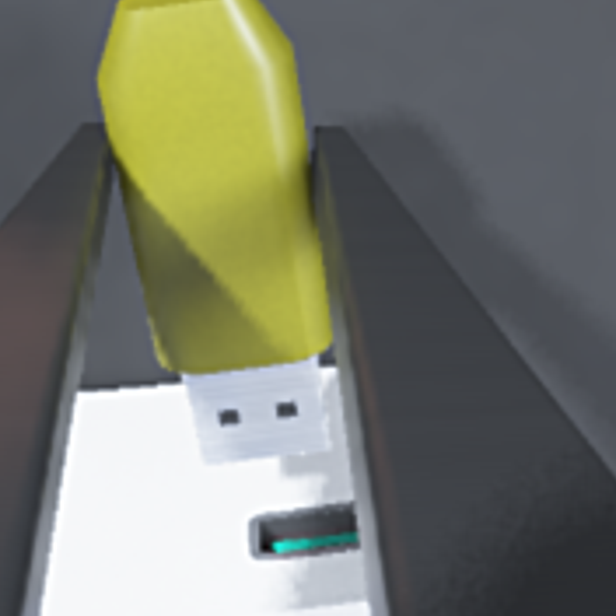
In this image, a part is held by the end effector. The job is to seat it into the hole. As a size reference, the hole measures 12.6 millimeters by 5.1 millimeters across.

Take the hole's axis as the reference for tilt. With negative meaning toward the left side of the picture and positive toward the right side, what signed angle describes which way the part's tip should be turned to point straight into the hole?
-2°
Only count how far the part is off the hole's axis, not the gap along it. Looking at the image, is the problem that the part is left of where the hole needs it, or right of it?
It's left of it.
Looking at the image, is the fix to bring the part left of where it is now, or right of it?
The fix is to bring it right.
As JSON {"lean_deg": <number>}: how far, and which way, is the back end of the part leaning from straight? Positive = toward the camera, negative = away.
{"lean_deg": -2}
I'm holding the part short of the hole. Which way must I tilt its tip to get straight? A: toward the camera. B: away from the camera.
B
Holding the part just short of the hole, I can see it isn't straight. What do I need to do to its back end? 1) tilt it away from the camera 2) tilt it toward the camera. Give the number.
2
